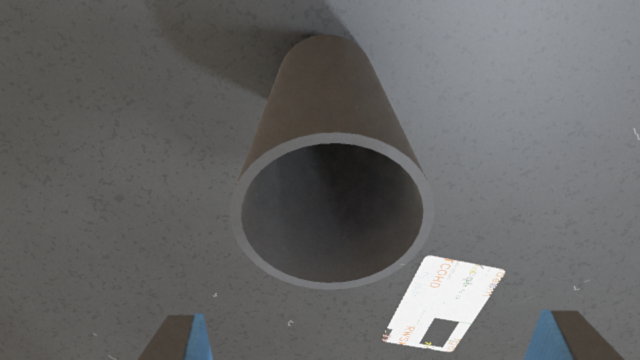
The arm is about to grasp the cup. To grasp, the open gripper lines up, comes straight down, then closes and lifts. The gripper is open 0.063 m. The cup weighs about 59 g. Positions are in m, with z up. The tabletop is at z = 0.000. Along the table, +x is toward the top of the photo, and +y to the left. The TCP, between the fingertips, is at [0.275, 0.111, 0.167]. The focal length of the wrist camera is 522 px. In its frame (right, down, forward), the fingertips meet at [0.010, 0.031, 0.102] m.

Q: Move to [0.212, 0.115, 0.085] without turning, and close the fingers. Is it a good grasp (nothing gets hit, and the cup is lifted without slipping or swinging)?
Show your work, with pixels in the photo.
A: Open fingertips: [253, 265] and [413, 264]
Their height above the table: 0.085 m
Way in: clear.
The fingers overlap it by 0.018 m from their tips.
They meet a corner or a slope.
That's too steep for friction to hold.
Answer: No
